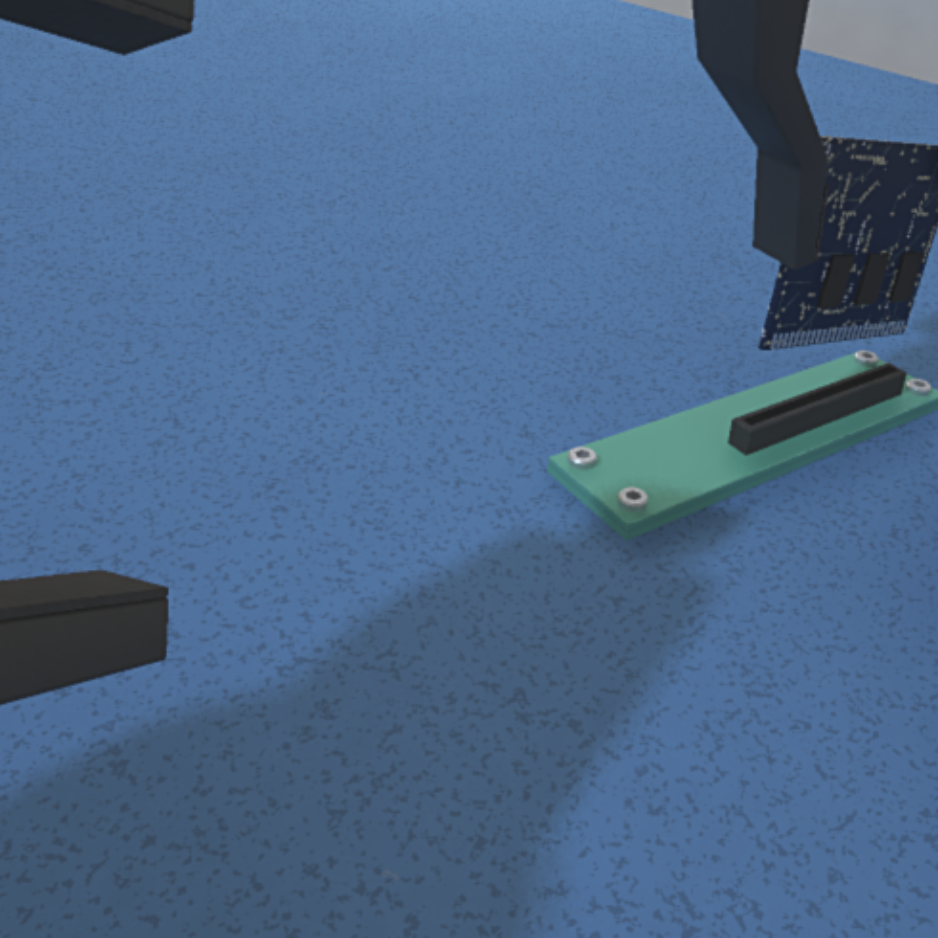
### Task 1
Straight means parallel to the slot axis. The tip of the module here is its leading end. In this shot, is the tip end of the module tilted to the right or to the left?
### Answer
It's tilted to the left.
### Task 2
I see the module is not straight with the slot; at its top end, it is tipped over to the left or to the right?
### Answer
It is tipped to the right.
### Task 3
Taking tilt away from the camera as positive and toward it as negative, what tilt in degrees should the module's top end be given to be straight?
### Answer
-8°
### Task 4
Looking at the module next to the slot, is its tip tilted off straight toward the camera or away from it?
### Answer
Its tip is tilted off toward the camera.
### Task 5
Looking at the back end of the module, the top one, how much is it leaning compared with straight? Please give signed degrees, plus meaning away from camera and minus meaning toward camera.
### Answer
+8°
